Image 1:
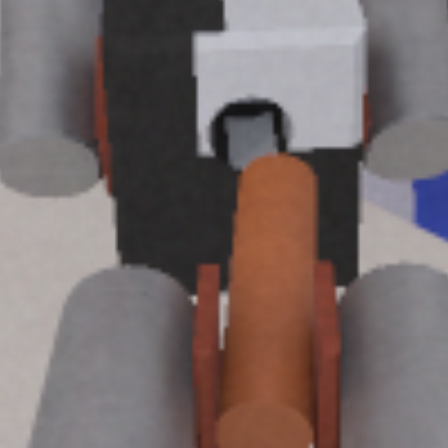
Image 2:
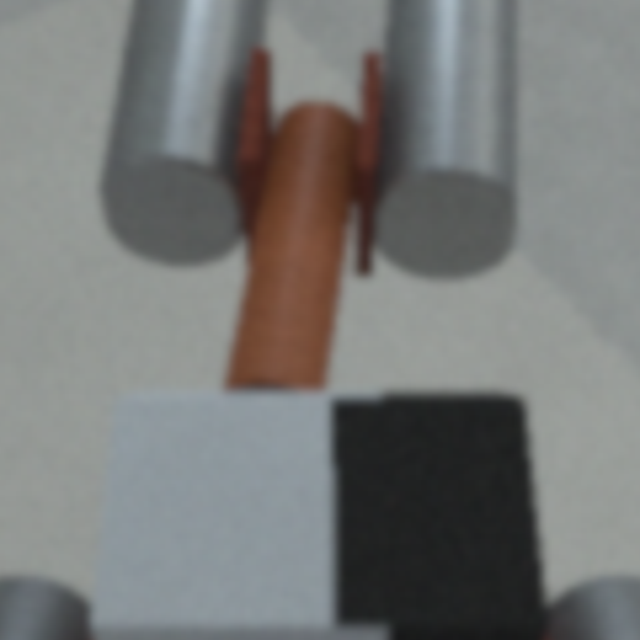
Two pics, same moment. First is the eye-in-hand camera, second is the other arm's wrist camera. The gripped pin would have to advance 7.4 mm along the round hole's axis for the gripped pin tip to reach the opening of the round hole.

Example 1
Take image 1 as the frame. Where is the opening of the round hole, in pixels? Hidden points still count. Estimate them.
(250, 133)
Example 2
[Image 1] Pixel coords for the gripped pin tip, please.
(277, 185)
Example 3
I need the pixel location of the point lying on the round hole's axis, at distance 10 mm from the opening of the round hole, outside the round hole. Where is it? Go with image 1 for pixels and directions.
(256, 184)
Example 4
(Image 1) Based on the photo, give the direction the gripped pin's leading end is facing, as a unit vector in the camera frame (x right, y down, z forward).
[0.05, -0.54, 0.84]
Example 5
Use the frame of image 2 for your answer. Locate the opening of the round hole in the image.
(299, 476)
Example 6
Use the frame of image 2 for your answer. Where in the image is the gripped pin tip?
(270, 415)
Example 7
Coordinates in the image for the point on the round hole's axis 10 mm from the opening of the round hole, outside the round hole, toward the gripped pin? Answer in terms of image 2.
(300, 374)
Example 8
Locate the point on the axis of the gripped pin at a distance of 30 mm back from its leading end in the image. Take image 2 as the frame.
(313, 170)
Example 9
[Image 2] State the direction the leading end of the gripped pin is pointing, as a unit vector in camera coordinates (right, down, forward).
[-0.12, 0.74, -0.66]
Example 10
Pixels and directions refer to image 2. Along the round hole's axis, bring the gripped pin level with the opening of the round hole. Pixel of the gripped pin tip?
(268, 491)
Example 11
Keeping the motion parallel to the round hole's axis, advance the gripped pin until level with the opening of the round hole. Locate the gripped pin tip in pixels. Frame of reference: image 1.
(272, 148)
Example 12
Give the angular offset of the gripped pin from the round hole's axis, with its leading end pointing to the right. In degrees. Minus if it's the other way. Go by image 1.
7
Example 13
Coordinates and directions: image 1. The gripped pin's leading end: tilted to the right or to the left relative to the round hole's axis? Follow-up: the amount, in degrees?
Right, 7°
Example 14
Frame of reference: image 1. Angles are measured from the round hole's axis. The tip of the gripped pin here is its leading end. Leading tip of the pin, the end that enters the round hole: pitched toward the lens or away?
Toward the lens
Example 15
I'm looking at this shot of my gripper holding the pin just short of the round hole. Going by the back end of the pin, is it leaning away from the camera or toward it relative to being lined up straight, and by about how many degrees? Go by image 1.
Away from the camera, 2°
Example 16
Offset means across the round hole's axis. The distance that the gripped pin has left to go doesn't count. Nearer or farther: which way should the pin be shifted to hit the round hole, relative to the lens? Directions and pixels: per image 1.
Nearer
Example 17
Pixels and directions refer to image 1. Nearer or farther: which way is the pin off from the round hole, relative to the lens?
Farther
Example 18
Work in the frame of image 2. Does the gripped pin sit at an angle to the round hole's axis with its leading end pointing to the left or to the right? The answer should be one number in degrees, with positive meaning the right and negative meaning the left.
-7
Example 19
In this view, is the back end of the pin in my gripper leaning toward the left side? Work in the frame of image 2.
No
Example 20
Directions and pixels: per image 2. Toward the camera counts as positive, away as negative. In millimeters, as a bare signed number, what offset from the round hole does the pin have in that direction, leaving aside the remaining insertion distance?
-2.2
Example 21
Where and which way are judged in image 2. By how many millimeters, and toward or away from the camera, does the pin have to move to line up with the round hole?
2.2 mm toward the camera.
